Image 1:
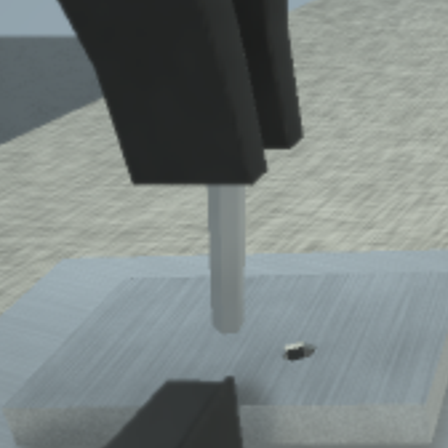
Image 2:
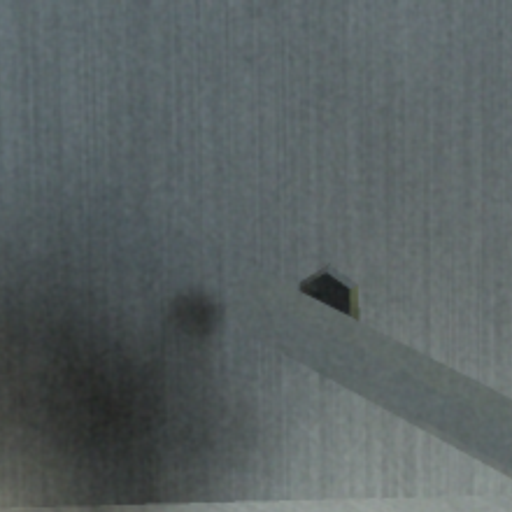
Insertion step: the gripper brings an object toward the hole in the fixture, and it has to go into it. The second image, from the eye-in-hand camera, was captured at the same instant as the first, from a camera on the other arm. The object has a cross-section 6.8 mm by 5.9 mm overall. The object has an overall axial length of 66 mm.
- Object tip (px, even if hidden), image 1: [228, 323]
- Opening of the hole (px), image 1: [297, 351]
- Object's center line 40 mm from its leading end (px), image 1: [226, 195]
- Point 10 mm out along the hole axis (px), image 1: [289, 310]
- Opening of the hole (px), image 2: [329, 303]
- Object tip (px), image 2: [246, 299]
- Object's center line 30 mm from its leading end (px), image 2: [450, 406]
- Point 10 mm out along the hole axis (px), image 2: [371, 295]
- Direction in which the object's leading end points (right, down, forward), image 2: [-0.69, -0.44, 0.57]
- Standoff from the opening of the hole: 7.4 mm
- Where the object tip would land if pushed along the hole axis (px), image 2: [219, 304]
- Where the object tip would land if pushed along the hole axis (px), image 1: [235, 353]
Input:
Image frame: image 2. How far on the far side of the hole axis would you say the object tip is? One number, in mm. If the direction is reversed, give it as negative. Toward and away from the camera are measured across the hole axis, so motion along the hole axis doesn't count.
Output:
-13.7
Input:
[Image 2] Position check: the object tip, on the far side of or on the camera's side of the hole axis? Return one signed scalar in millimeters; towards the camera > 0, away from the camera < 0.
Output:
+13.7
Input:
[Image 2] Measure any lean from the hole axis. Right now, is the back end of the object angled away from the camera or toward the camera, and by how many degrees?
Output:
Away from the camera, 15 degrees
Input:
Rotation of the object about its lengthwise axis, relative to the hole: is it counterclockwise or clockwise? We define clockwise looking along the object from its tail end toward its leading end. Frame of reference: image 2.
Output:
Clockwise
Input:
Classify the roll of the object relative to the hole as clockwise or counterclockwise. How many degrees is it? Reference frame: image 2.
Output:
Clockwise, 5°
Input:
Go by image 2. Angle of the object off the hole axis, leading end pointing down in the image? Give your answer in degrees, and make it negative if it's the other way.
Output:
-27
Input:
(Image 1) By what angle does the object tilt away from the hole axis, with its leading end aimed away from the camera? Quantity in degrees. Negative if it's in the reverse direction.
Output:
+30
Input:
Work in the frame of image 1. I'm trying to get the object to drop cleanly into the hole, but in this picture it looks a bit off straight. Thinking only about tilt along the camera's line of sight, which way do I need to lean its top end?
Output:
Away from the camera
